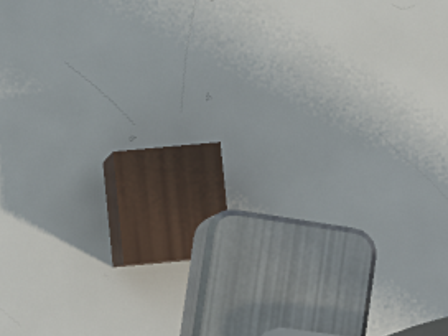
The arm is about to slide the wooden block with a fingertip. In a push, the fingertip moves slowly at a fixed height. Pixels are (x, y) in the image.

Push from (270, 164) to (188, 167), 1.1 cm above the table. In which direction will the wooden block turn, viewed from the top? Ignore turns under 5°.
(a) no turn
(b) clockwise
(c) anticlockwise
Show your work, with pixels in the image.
In the image, it goes mostly left.
The center of mass is at (164, 206). Projected to the push's height, it's at (160, 208).
The push's line passes above the center of mass.
Pushing left, above the center of mass, turns it counterclockwise.
Answer: c
